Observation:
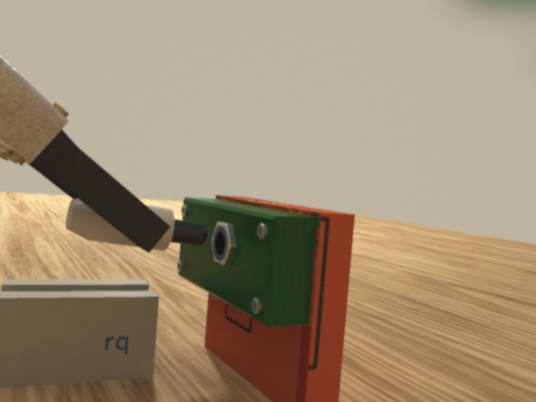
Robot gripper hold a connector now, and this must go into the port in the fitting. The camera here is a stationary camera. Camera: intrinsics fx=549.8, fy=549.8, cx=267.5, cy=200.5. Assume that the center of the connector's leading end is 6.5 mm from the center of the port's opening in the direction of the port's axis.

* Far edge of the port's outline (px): (215, 243)
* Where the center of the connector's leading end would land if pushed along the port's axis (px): (220, 235)
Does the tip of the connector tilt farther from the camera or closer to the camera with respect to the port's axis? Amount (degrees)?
Closer, 0.5 degrees
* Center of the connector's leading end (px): (203, 235)
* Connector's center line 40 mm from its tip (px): (90, 217)
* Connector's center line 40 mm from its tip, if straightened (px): (88, 233)
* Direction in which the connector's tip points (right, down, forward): [0.86, 0.18, 0.47]
